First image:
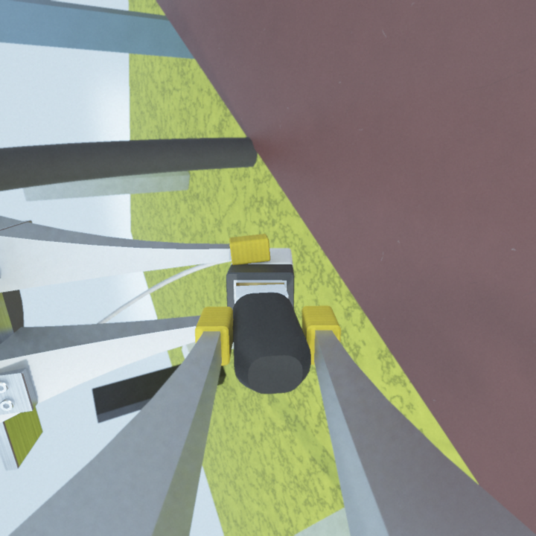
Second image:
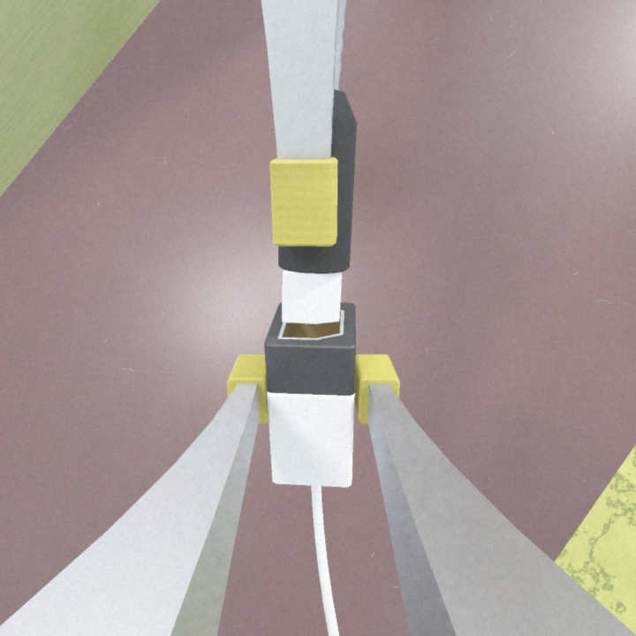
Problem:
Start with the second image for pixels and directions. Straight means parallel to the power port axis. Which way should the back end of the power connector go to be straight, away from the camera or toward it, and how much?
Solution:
Toward the camera, 7 degrees.
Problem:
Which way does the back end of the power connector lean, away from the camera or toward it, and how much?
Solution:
Away from the camera, 7 degrees.
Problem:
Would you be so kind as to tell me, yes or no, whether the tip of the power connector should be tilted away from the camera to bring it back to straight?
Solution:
Yes
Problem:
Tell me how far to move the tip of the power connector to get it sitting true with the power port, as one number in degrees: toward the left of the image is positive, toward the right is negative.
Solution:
-2°
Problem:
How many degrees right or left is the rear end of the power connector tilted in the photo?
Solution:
2° right.
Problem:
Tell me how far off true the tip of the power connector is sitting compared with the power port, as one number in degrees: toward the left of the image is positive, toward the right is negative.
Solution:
2°
